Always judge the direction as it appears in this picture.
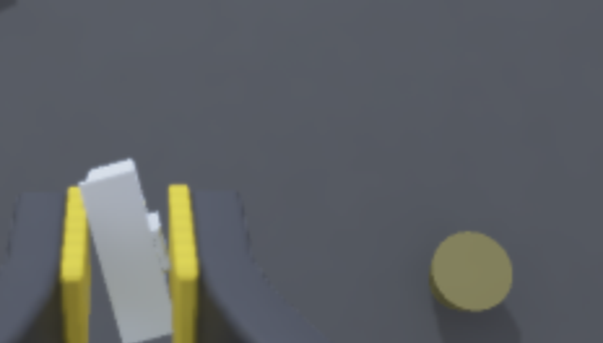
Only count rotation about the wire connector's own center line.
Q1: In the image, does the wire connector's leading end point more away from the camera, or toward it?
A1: Away
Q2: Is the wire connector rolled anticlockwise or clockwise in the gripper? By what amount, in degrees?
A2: Anticlockwise, 15 degrees
